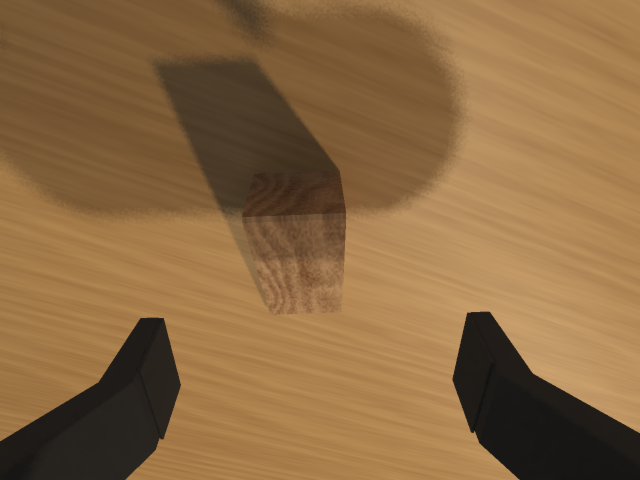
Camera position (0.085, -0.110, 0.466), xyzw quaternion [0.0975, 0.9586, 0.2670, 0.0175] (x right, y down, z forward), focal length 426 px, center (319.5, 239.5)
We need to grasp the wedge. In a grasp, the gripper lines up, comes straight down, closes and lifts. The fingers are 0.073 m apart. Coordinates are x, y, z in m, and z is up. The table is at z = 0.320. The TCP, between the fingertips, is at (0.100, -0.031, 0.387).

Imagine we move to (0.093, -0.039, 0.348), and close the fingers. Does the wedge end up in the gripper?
Yes

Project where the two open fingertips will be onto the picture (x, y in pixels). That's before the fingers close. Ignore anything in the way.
(218, 240) and (443, 237)

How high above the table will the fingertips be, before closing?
0.028 m
